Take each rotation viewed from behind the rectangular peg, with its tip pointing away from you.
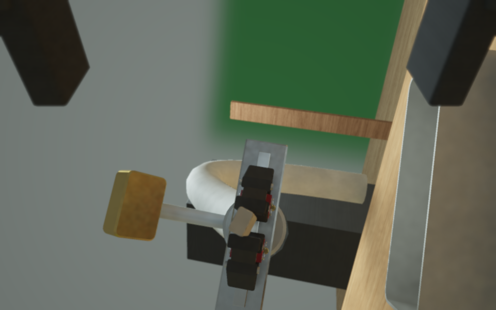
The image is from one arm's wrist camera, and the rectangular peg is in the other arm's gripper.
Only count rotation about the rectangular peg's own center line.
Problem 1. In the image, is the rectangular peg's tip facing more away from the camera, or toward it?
toward
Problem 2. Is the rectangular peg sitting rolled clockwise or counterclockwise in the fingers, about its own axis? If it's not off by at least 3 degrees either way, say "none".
counterclockwise
